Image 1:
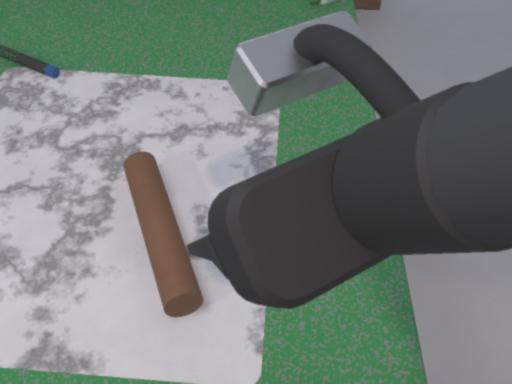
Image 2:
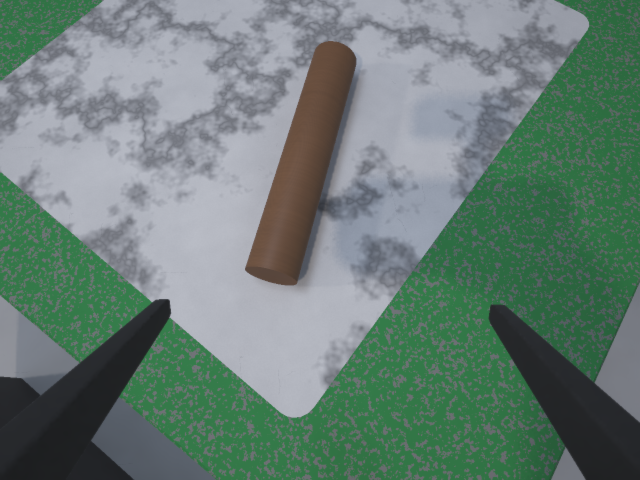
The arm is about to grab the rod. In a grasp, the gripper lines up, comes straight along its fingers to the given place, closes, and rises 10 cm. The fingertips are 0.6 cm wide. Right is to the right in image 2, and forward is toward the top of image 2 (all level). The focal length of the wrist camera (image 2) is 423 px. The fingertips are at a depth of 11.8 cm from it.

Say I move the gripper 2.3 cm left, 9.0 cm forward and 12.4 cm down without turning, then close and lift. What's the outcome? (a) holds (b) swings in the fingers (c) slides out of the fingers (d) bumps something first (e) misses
c
